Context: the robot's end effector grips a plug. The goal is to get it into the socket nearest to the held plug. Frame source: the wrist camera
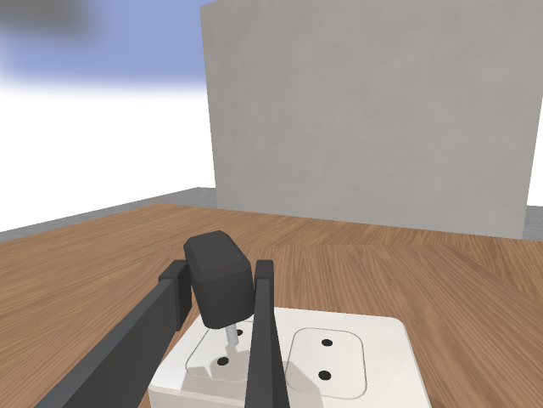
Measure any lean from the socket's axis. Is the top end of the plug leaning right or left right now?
Left

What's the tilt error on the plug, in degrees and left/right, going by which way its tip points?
4.4° right

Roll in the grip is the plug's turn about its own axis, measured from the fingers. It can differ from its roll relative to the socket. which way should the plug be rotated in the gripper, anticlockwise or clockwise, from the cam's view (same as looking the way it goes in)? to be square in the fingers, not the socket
clockwise

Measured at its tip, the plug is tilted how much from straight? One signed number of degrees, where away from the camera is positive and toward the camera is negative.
+3.9°

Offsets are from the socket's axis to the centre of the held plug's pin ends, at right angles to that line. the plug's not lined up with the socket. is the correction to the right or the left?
to the right

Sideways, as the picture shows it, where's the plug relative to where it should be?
Too far left

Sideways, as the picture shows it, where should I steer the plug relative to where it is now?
Further right

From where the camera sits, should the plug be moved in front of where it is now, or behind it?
behind

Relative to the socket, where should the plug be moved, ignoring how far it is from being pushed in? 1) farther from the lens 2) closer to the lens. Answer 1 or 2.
1

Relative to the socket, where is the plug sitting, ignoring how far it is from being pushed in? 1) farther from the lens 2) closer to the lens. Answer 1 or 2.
2

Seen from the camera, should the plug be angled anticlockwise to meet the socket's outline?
No

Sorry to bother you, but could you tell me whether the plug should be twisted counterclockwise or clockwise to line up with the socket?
Clockwise
